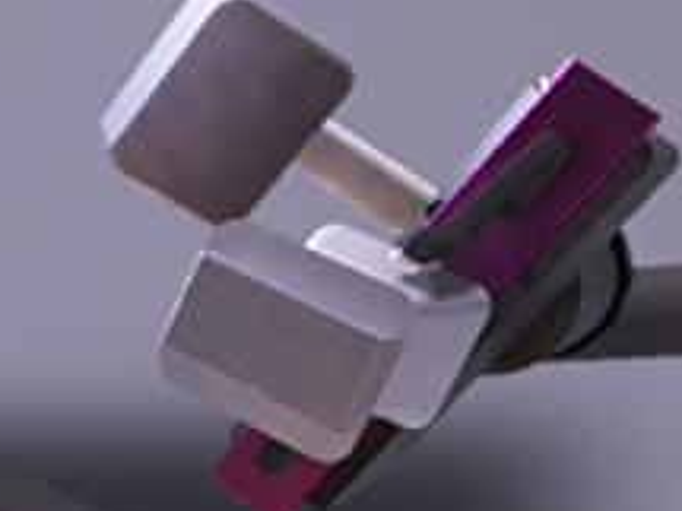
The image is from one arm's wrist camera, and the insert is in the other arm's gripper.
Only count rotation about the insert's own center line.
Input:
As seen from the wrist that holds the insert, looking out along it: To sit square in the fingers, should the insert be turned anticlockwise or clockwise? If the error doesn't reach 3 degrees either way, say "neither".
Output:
anticlockwise

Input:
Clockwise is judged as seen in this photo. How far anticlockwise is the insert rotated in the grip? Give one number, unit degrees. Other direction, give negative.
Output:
15
